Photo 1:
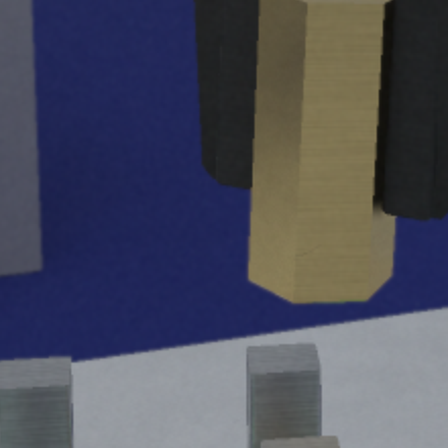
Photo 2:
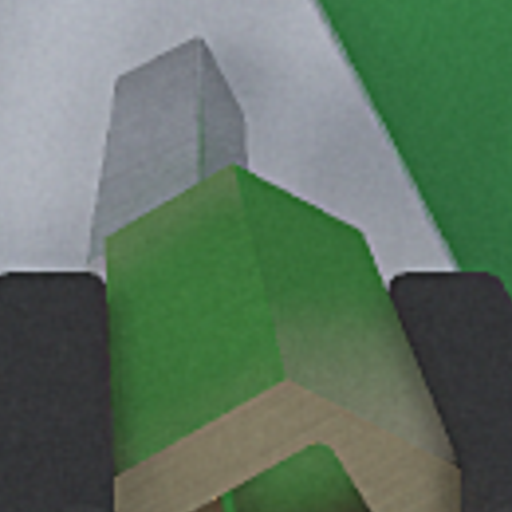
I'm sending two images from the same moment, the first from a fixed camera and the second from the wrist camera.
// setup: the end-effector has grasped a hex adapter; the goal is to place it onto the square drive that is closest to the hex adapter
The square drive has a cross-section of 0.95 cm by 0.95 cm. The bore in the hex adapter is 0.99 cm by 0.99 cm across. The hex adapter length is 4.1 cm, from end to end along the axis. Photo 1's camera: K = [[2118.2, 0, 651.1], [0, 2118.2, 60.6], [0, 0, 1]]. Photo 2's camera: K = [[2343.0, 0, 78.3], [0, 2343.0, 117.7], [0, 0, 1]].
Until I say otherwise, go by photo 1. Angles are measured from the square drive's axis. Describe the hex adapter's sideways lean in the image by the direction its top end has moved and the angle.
Right, 3°

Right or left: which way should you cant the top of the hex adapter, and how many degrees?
Left, 3 degrees

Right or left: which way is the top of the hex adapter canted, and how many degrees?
Right, 3 degrees

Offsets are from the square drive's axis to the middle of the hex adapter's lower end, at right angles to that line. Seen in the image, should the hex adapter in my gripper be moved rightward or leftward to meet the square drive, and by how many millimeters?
Leftward, 5 mm

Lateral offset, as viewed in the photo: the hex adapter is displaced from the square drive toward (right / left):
Right

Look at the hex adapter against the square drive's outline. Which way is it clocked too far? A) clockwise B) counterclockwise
B

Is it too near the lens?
No
